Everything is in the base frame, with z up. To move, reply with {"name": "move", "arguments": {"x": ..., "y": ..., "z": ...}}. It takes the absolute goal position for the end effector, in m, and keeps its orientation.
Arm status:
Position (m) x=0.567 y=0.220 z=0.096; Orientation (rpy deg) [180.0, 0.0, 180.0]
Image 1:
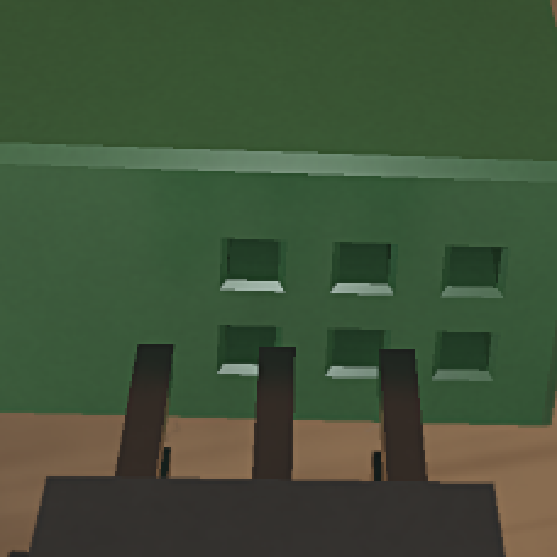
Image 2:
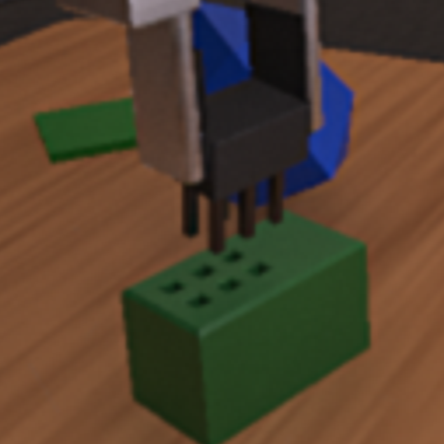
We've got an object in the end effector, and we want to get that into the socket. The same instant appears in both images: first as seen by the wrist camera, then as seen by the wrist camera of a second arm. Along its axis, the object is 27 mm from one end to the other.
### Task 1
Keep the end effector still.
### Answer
{"name": "move", "arguments": {"x": 0.567, "y": 0.220, "z": 0.096}}
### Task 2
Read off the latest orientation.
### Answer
[180.0, 0.0, 180.0]
